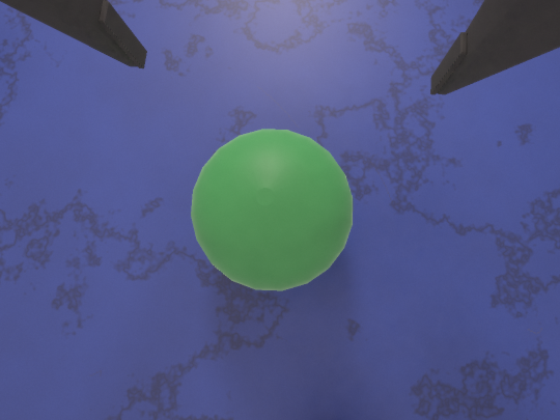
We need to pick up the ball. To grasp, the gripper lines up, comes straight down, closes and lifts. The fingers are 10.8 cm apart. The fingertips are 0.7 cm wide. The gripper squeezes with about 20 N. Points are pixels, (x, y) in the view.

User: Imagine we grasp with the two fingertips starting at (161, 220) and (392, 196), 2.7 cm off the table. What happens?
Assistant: It's held firmly, and lifts cleanly.
